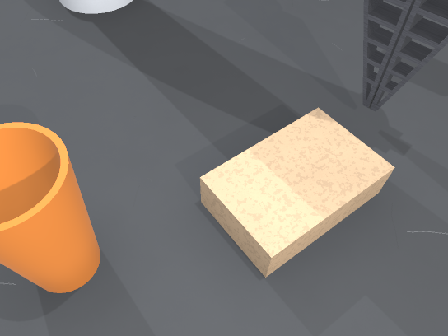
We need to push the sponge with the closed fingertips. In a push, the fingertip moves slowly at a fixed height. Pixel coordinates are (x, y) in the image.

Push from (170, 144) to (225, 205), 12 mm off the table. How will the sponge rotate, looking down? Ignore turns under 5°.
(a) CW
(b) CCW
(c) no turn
b
